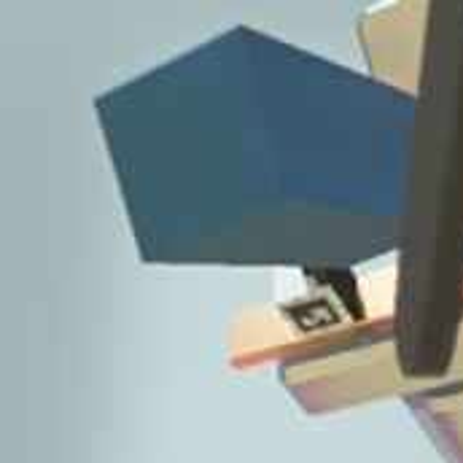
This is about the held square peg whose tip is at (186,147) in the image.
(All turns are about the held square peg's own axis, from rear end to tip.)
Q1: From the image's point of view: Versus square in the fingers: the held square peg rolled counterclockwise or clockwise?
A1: Counterclockwise
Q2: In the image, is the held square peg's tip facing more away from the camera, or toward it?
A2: Toward
